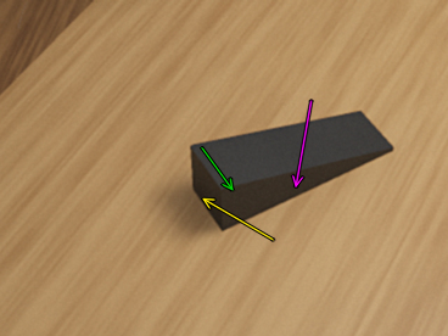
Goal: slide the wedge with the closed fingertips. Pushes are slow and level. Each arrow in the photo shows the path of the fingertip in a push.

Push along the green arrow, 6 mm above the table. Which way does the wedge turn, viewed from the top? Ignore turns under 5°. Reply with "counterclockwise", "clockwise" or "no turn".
counterclockwise
